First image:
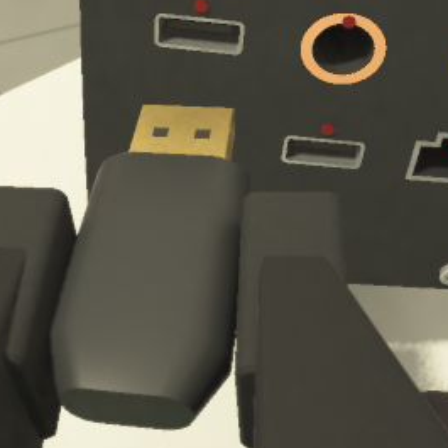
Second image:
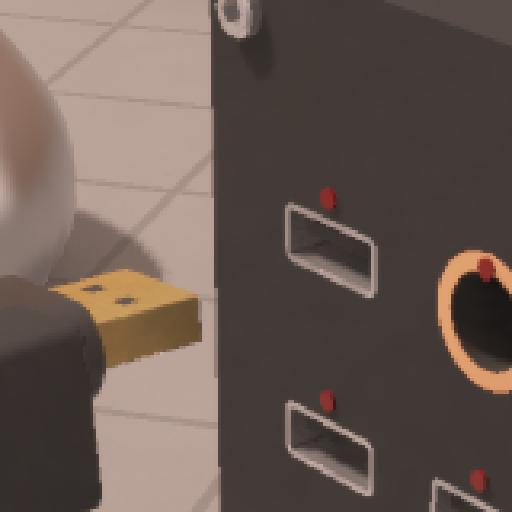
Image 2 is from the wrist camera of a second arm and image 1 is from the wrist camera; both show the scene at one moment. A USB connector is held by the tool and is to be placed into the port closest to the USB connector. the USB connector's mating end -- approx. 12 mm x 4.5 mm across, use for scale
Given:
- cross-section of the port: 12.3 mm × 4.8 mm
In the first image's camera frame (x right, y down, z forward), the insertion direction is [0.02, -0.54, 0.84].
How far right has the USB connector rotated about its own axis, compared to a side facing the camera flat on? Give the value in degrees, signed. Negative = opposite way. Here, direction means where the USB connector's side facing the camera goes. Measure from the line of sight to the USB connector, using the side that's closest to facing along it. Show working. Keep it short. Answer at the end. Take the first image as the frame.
Across its tip, its midline runs from (144, 116) to (234, 120)
Square to the camera, that would run from (144, 108) to (233, 128)
So it's rolled about 14° left
=> -14
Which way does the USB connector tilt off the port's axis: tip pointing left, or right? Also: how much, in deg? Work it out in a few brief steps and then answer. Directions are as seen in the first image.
Tip at (189, 118)
30 mm back along its center line: (149, 297)
If it were straight, that would be at (160, 300)
The difference has a component of 10.8 px left
At about 9.65 px/mm, that's 10.8 / 9.65 = 1.1 mm
Its rear end leans asin(1.1 / 30) = 2° that way, so its tip points right
=> 2 degrees right
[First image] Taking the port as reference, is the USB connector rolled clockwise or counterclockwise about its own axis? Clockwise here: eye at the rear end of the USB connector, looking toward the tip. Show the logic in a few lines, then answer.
Across its tip, its midline runs from (144, 116) to (234, 120)
Matched to the port, that would run from (144, 112) to (234, 124)
So it's rolled about 7° counterclockwise
=> counterclockwise
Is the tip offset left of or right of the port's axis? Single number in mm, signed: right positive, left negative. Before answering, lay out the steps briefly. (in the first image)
Tip at (189, 118), port at (198, 34)
Gap along the axis ≈ 20.0 mm
Pushed straight in, it lands at (203, 34)
Its miss has a component of 4.6 px right
Scale that way ≈ 6.61 px/mm
Offset = 4.6 / 6.61 = 0.7 mm
=> 0.7
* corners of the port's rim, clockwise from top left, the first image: (159, 16), (240, 25), (237, 51), (158, 42)
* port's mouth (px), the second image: (330, 249)
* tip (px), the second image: (164, 304)
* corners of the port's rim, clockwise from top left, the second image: (289, 207), (372, 245), (371, 292), (289, 254)
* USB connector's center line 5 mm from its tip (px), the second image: (118, 316)
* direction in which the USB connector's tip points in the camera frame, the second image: [0.81, -0.27, 0.53]
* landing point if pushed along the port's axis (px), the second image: (334, 251)
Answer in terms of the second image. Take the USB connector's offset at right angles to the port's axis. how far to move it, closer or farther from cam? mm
farther, 0.6 mm
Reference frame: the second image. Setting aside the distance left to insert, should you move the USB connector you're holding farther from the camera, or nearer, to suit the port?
Farther
